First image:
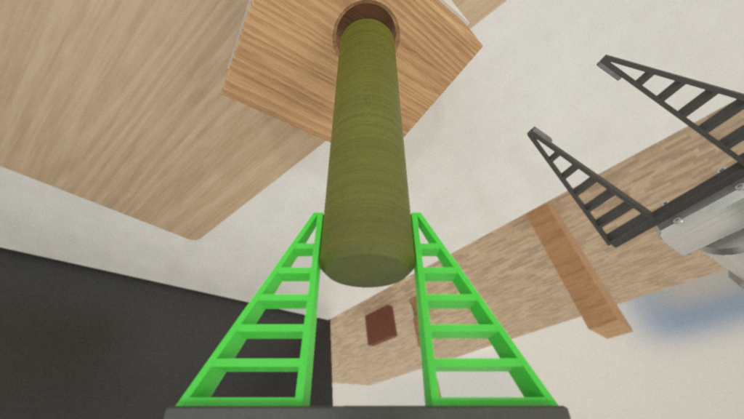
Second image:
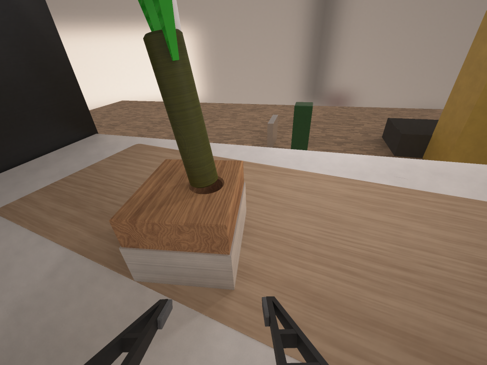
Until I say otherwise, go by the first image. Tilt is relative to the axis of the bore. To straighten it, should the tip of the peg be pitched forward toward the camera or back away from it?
The tip should be pitched back away from the camera.
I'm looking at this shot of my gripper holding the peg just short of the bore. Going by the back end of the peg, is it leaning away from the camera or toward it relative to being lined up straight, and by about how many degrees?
Away from the camera, 3.5°
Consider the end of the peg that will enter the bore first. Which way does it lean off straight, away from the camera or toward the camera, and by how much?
Toward the camera, 3.5°
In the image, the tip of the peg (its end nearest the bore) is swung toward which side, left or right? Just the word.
right
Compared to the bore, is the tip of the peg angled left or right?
Right.
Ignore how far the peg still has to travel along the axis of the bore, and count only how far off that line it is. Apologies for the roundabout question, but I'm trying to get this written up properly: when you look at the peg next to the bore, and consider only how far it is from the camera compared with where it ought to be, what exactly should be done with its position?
Move it closer to the camera
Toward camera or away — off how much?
2.0 mm away from the camera.
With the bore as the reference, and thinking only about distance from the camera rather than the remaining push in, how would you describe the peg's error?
Further from the camera than the target
